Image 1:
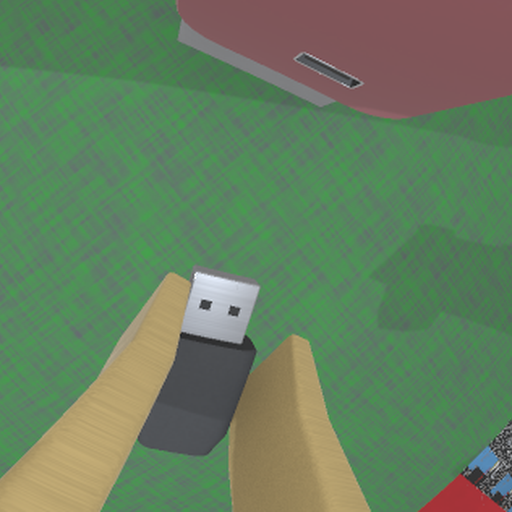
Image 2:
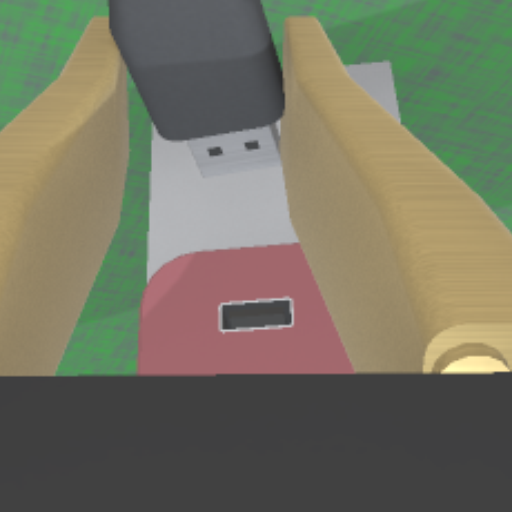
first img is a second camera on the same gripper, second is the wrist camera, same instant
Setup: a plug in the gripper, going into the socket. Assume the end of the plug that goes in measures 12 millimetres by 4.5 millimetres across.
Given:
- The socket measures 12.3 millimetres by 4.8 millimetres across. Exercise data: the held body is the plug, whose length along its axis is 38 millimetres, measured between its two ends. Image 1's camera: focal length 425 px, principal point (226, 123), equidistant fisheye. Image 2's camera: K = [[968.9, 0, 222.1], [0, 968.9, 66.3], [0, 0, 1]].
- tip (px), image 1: (227, 275)
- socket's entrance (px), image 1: (328, 71)
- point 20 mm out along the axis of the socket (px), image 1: (290, 172)
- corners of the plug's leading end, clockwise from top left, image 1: (193, 264), (255, 278), (261, 286), (195, 270)
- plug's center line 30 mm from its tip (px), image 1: (183, 410)
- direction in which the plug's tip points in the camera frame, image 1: [0.28, -0.95, 0.11]
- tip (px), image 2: (242, 160)
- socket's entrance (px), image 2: (256, 314)
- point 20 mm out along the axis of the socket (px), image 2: (243, 256)
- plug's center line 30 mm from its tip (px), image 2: (186, 14)
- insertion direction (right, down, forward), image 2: [0.13, 0.66, 0.74]
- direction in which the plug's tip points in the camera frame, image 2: [0.25, 0.67, 0.70]
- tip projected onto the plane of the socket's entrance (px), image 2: (269, 296)
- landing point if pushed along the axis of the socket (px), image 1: (310, 69)
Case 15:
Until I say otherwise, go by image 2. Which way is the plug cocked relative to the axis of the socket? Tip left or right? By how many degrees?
right, 6 degrees
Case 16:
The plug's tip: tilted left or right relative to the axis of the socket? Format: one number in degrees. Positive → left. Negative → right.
-6
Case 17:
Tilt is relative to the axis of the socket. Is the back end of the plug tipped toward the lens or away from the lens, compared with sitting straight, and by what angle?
Away from the lens, 3°
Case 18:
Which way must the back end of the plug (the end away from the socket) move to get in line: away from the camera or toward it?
Toward it
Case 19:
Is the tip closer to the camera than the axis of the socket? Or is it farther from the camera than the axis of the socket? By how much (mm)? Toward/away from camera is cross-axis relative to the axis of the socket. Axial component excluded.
farther, 2.9 mm
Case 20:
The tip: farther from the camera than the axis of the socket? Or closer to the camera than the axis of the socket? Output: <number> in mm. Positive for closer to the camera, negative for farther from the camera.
-2.9
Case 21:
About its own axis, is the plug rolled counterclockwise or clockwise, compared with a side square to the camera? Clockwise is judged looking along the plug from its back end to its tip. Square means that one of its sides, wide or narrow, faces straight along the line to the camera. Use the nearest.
clockwise
